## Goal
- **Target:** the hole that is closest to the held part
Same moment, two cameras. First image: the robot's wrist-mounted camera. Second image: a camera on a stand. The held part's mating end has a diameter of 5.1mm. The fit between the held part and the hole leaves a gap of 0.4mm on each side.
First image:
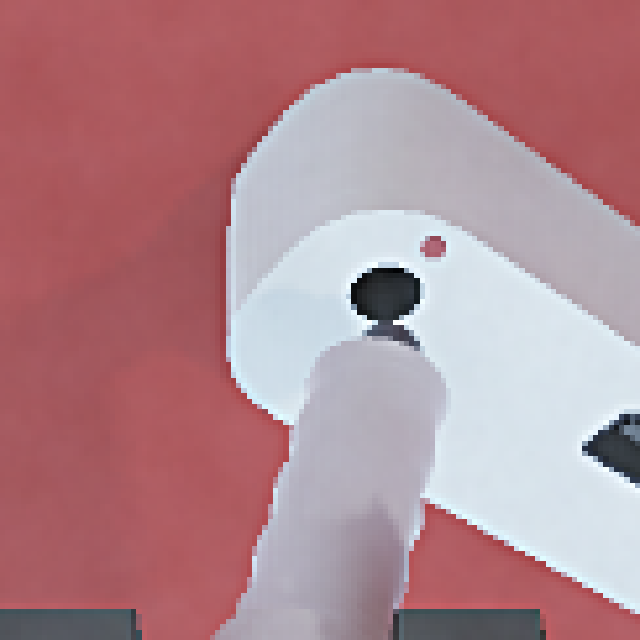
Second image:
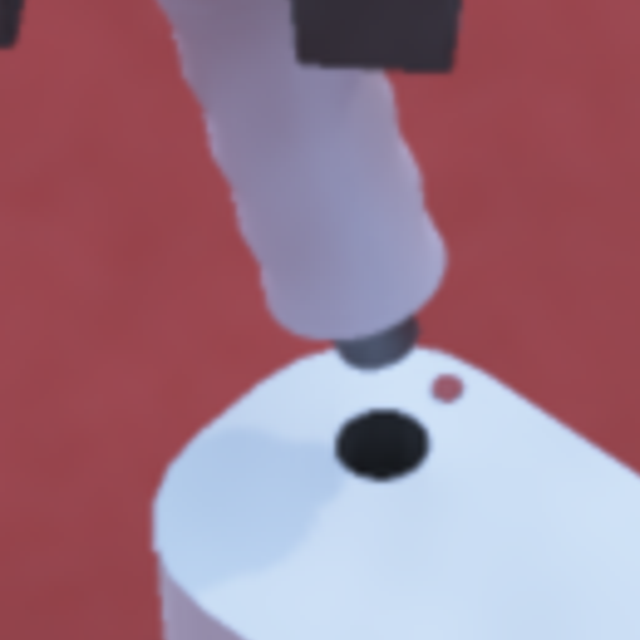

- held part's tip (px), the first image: (390, 348)
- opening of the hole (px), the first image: (385, 294)
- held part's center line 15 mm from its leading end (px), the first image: (353, 484)
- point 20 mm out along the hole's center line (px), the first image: (397, 480)
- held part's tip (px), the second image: (378, 341)
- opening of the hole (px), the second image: (382, 444)
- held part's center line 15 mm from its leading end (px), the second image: (313, 153)
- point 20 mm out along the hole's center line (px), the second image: (369, 212)
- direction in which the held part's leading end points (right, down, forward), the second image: [0.22, 0.70, 0.68]
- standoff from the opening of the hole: 7.7 mm
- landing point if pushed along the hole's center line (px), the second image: (383, 428)
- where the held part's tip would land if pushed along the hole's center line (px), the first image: (386, 281)
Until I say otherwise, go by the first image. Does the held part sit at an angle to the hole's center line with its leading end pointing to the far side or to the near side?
far side
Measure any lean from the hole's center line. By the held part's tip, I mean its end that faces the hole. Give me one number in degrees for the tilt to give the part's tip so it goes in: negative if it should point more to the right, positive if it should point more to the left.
+12°
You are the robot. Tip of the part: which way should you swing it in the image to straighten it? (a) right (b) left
b
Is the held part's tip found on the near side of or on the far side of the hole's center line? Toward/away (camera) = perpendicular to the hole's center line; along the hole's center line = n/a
near side
